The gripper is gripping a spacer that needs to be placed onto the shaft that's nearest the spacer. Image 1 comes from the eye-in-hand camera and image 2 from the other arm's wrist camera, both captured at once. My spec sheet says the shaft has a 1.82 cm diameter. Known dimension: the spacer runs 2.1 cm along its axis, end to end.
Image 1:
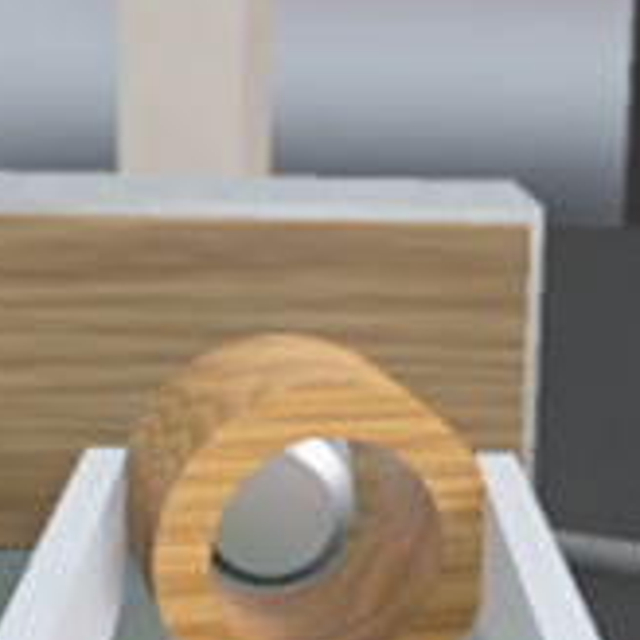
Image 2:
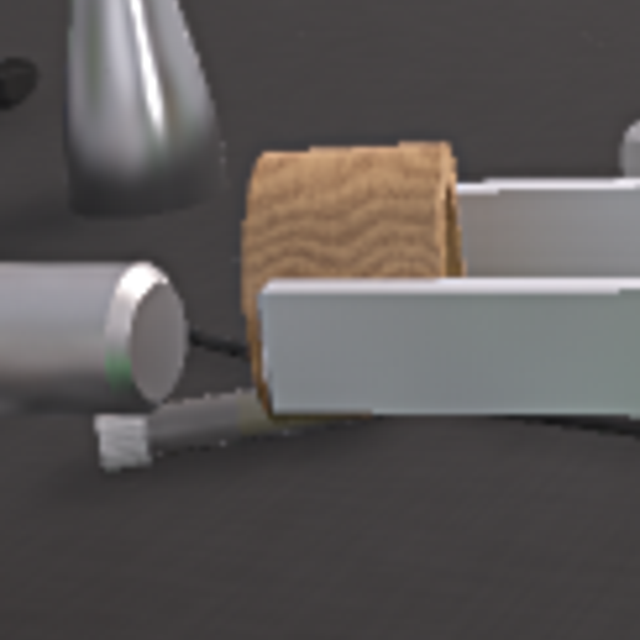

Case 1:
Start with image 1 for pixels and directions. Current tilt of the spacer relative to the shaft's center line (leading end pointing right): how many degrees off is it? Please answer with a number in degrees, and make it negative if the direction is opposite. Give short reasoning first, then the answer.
Leading end at (274,488)
20 mm back along its center line: (324,550)
If it were straight, that would be at (270,545)
The difference has a component of 54.1 px right
At about 11.2 px/mm, that's 54.1 / 11.2 = 4.8 mm
Its back end leans asin(4.8 / 20) = 14° that way, so its leading end points left
=> -14
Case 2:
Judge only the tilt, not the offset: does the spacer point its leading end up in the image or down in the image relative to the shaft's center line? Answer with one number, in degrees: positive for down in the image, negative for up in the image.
-2
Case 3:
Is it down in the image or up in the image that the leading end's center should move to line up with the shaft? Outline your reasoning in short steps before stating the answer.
Leading end at (274,488), shaft at (269,512)
Gap along the axis ≈ 15.0 mm
Pushed straight on, it lands at (276,453)
Its miss has a component of 59.0 px up in the image
Scale that way ≈ 9.03 px/mm
Offset = 59.0 / 9.03 = 6.5 mm
=> Down
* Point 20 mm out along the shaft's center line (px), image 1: (265,566)
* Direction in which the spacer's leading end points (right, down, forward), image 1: [-0.26, -0.20, 0.94]
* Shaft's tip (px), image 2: (158,340)
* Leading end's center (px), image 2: (270,286)
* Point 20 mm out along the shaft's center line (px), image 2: (314,340)
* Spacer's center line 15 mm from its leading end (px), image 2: (398,278)
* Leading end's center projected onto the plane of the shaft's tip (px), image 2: (153,287)
